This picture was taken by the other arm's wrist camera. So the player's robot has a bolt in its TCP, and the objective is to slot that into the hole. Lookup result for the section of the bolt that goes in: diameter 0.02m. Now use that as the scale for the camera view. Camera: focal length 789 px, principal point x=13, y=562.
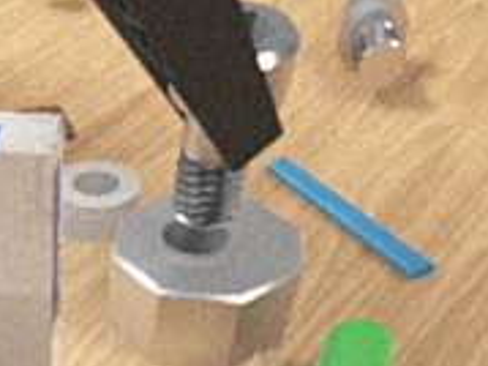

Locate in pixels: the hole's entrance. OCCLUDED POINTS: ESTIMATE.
x=196, y=235
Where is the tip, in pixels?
x=203, y=209
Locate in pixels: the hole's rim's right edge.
x=230, y=238
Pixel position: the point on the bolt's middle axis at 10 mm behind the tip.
x=209, y=179
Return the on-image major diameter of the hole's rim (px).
68
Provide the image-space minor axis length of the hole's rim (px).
37
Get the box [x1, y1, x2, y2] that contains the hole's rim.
[162, 217, 230, 255]
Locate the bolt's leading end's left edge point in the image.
x=173, y=206
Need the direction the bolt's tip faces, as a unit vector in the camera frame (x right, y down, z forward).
[0.03, 0.51, 0.86]
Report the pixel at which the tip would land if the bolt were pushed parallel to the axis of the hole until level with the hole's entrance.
x=198, y=242
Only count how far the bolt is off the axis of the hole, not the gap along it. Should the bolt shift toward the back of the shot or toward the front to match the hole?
Toward the back
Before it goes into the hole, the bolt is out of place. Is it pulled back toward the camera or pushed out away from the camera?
Pulled back
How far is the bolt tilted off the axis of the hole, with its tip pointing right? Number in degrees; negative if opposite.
-2
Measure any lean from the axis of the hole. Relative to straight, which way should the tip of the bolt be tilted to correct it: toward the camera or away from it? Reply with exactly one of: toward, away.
toward
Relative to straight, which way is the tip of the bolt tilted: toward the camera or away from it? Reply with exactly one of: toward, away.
away
